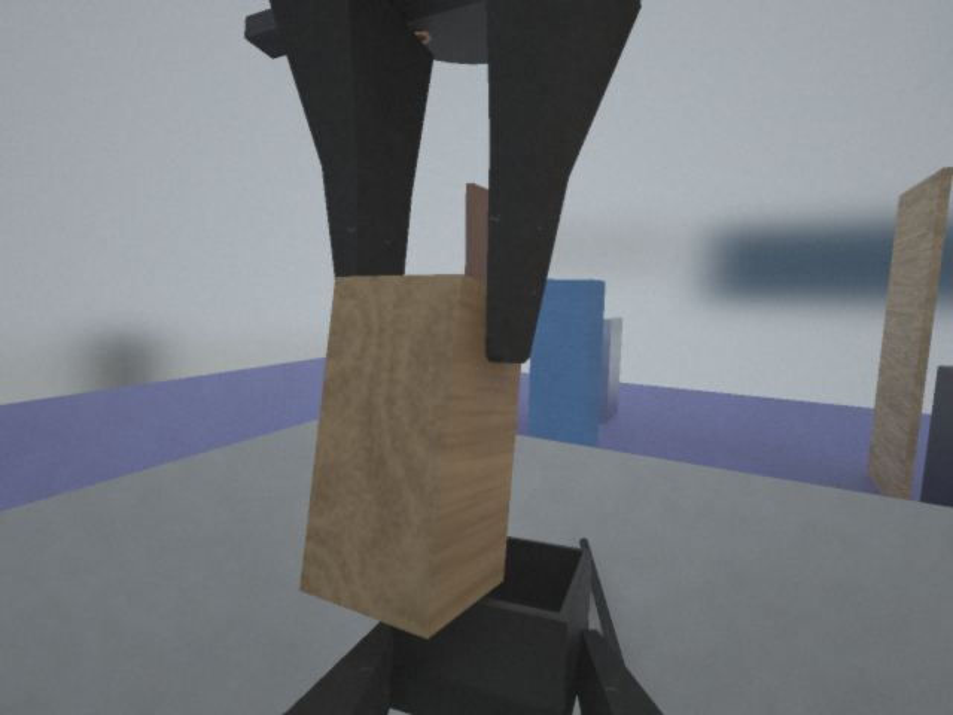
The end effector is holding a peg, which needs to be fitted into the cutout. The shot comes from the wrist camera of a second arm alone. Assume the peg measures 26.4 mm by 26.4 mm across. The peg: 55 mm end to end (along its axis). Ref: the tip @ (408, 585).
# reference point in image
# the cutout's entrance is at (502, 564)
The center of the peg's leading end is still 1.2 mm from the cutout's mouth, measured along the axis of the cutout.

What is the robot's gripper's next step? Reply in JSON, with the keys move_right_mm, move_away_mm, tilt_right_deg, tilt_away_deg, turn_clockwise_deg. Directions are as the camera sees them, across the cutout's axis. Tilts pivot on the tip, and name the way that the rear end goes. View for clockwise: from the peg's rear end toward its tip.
{"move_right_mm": 18.4, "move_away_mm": 13.0, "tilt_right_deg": -2, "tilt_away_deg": -3, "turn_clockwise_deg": -8}
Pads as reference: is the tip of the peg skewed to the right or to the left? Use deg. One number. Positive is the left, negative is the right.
1.1
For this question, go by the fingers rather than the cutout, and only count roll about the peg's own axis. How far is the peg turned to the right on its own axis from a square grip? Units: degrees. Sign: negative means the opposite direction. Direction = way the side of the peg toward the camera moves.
-3.1
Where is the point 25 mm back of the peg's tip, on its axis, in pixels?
(421, 447)
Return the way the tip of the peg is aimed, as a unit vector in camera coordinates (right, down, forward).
[-0.09, 0.99, -0.07]
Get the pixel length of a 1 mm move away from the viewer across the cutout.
2.0
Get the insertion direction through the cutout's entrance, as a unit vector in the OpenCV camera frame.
[-0.05, 1.00, -0.02]
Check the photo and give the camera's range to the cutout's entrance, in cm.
11.2 cm
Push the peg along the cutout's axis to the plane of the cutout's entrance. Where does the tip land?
(407, 591)
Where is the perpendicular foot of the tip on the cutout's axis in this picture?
(502, 558)
